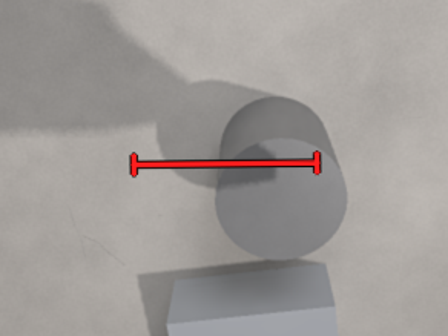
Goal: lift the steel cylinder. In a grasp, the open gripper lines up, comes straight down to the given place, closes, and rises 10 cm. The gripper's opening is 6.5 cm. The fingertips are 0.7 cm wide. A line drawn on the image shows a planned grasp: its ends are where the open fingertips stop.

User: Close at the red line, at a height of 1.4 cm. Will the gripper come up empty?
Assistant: Yes
